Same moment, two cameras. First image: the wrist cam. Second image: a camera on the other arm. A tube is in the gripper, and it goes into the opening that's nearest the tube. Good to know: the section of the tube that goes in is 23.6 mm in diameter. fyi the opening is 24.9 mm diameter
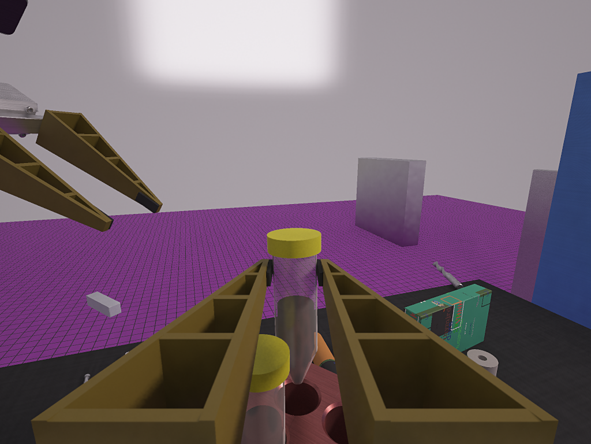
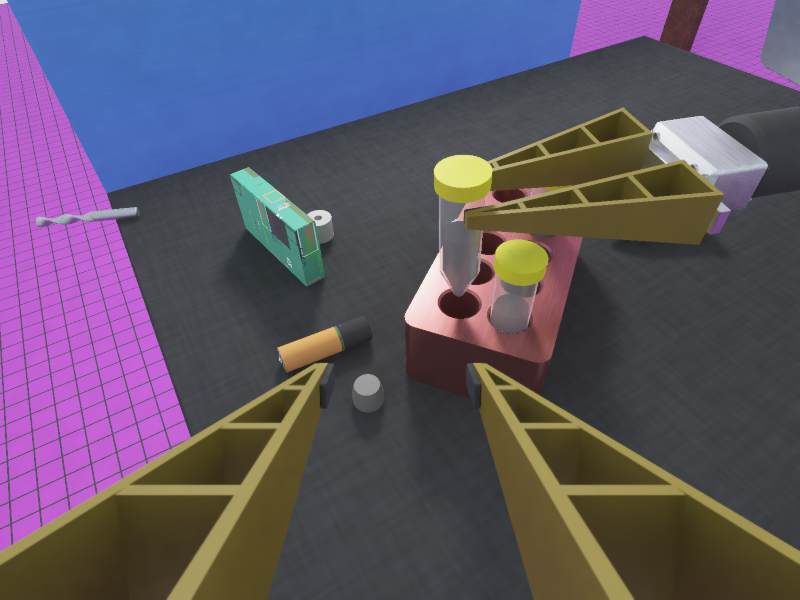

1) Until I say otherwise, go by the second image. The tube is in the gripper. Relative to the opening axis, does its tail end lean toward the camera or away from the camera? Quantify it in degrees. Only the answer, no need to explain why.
2 degrees toward

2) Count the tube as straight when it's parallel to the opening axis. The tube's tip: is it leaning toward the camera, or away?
away

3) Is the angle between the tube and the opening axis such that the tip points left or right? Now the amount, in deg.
2 degrees right

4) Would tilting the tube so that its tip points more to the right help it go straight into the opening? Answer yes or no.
no

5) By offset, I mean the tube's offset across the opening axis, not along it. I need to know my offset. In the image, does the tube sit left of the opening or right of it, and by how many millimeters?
Left of it, 1.1 mm

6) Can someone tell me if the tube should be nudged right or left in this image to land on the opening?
It should be nudged right.
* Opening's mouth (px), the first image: (297, 395)
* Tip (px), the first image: (297, 380)
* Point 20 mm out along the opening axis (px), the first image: (297, 365)
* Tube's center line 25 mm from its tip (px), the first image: (296, 341)
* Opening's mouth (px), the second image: (459, 302)
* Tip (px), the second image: (458, 292)
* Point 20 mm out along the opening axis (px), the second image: (461, 279)
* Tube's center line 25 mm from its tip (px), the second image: (459, 263)
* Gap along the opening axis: 8.9 mm
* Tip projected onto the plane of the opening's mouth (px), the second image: (457, 303)
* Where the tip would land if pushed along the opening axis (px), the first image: (297, 393)

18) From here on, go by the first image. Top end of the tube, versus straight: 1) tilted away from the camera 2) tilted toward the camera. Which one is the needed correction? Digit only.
2

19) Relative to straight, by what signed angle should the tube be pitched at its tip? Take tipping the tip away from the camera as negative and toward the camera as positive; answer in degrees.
-3°
